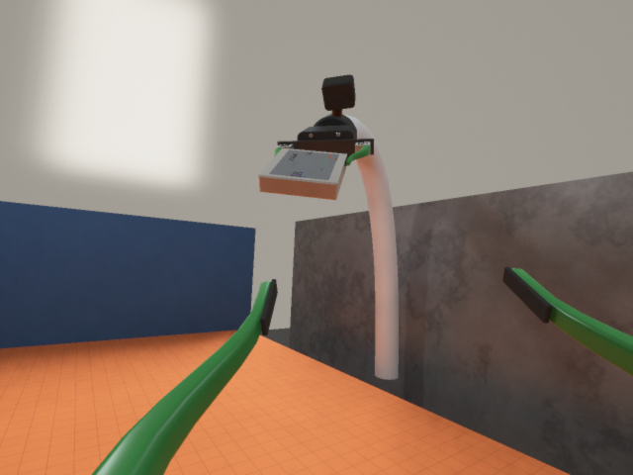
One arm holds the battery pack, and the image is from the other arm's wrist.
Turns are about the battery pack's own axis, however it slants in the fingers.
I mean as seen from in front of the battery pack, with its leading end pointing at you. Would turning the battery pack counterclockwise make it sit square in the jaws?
yes
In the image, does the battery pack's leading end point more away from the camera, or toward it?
toward
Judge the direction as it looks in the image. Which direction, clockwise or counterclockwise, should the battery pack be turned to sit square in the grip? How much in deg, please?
6.5° counterclockwise
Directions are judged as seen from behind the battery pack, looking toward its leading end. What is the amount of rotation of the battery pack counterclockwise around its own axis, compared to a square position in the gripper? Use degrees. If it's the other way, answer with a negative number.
+6.5
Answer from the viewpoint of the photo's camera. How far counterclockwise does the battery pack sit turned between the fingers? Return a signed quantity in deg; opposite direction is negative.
-6.5
